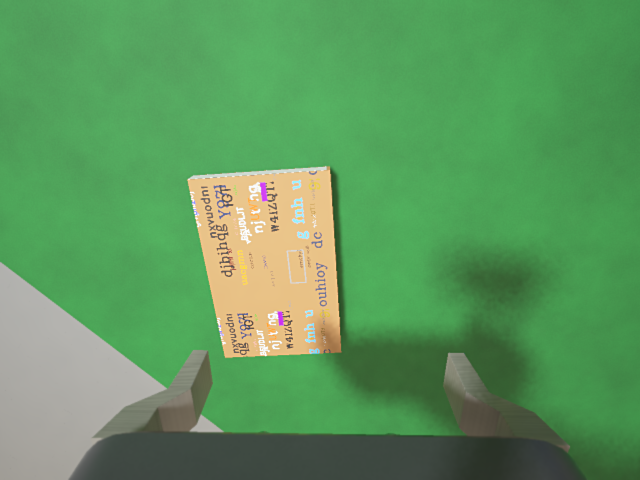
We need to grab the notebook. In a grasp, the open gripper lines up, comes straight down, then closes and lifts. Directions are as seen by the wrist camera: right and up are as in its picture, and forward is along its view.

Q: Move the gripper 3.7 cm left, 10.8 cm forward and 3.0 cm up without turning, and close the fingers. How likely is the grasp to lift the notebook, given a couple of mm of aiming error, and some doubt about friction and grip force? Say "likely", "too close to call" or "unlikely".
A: too close to call

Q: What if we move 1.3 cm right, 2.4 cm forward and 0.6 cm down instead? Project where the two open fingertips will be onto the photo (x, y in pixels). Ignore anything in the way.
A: (252, 361) and (455, 363)

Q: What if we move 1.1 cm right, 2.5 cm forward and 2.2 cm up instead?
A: (248, 302) and (450, 304)

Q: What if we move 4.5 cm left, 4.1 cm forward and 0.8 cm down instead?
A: (147, 356) and (331, 358)

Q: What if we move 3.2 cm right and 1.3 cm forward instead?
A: (291, 357) and (509, 359)
